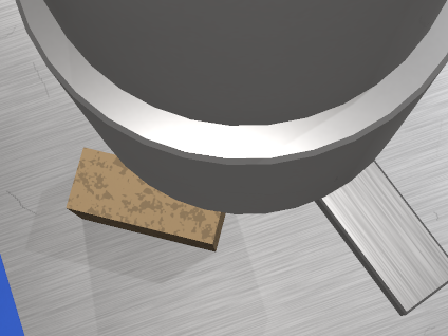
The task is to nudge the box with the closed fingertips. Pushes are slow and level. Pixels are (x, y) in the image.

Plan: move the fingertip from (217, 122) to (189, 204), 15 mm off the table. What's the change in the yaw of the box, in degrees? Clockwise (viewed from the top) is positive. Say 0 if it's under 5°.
30
